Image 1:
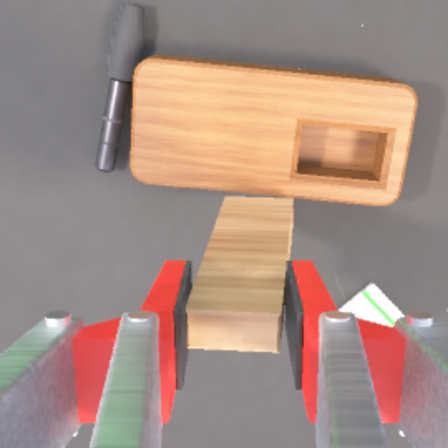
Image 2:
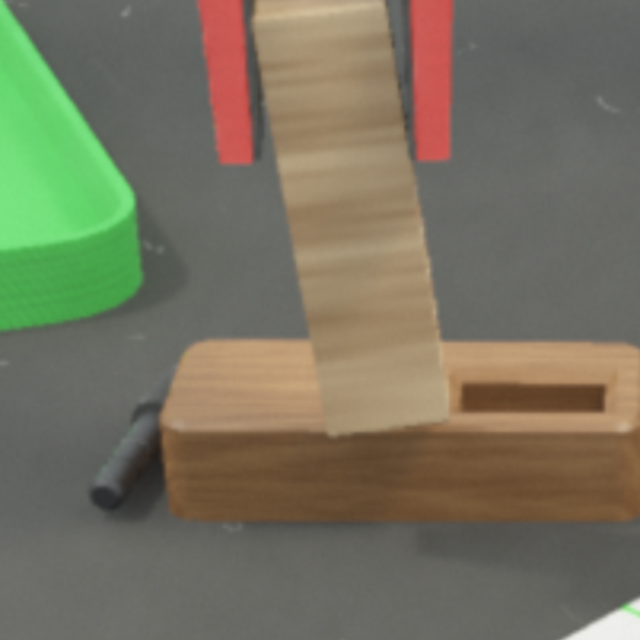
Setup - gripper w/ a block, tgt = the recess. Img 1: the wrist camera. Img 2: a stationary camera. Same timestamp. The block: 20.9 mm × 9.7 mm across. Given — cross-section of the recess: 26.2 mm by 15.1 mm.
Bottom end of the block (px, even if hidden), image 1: (259, 211)
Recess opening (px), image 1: (342, 154)
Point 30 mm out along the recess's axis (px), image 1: (356, 177)
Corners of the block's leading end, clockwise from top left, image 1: (227, 197), (291, 199), (290, 225), (228, 223)
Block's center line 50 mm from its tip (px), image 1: (243, 281)
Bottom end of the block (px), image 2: (389, 417)
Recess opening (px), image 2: (531, 390)
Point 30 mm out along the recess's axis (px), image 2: (527, 231)
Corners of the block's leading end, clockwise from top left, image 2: (332, 412), (444, 399), (446, 422), (332, 436)
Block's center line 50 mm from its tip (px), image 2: (343, 149)
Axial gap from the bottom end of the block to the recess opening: 3.5 mm
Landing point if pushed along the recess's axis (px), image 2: (390, 436)
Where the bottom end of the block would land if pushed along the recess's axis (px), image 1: (258, 208)
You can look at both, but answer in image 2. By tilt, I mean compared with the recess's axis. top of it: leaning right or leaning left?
left
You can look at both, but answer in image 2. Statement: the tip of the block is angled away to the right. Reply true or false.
true
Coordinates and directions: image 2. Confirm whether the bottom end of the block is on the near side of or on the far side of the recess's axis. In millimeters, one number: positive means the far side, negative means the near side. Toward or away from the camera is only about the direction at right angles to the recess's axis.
-17.3
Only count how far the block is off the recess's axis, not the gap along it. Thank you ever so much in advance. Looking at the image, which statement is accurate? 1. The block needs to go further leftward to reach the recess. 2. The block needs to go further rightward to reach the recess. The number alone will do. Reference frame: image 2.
2
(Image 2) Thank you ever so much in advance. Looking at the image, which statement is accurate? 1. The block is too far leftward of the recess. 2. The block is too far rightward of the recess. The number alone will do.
1
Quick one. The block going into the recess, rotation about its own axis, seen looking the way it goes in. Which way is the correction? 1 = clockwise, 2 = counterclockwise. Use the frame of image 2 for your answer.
1
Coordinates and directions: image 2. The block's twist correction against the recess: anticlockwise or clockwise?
The twist correction is clockwise.
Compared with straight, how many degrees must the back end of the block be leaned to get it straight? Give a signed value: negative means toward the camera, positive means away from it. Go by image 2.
+5°
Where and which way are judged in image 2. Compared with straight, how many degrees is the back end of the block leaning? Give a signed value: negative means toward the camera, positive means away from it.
-5°
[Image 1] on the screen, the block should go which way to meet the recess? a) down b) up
b
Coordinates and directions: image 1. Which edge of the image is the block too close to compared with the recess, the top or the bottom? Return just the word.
bottom
